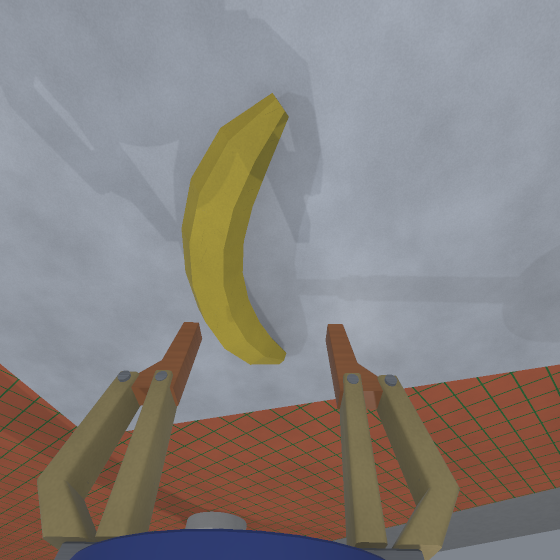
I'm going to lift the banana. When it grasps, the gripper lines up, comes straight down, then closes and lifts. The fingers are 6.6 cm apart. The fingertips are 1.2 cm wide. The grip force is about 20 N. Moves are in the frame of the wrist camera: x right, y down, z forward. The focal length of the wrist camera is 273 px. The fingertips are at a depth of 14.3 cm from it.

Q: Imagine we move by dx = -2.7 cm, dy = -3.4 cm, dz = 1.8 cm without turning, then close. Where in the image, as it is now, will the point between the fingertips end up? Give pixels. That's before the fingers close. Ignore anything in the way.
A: [219, 268]

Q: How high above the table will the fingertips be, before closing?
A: 0.9 cm

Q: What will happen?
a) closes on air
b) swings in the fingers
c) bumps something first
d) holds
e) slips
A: d
